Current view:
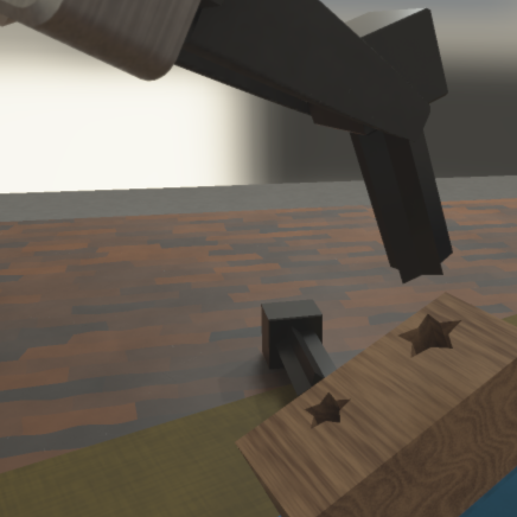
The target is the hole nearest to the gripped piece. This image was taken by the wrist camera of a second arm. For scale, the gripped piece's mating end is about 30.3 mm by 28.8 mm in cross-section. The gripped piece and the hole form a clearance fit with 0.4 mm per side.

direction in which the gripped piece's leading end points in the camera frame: [0.29, 0.82, 0.49]
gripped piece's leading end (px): (421, 265)

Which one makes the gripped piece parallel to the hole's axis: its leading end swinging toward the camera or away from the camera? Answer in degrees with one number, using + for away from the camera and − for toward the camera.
1

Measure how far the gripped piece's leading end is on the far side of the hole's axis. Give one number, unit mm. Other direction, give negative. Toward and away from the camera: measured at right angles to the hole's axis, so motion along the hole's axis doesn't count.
14

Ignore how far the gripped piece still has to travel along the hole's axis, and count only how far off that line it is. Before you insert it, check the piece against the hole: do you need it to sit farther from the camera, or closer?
Closer
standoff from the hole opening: 30 mm
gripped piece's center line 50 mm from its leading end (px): (395, 167)

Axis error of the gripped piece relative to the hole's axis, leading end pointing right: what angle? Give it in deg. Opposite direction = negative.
-2

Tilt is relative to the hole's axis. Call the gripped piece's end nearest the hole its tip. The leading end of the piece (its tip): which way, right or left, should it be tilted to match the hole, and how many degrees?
Right, 2°
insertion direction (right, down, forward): [0.33, 0.80, 0.51]
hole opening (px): (429, 334)
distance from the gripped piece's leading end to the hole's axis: 15 mm
